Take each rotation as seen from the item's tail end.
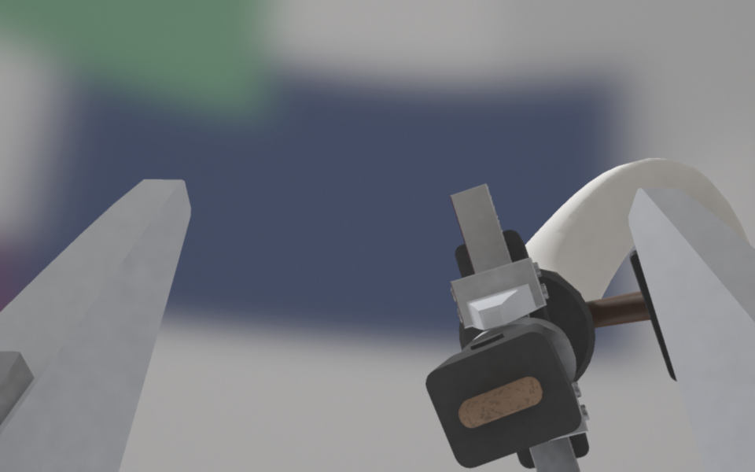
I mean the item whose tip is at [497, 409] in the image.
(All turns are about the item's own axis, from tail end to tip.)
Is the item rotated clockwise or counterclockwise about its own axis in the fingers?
Clockwise

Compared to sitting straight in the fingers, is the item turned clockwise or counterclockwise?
Clockwise
